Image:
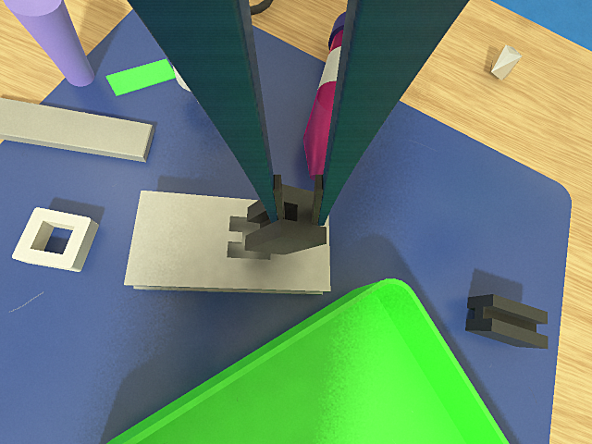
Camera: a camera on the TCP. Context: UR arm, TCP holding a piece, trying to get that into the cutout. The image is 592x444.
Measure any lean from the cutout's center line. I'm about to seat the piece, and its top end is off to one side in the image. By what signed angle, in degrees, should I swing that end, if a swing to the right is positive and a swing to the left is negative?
-20°
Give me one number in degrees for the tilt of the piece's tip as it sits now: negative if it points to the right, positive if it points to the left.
+20°
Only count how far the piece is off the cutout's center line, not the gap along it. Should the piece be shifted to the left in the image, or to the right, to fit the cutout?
It should be shifted to the left.
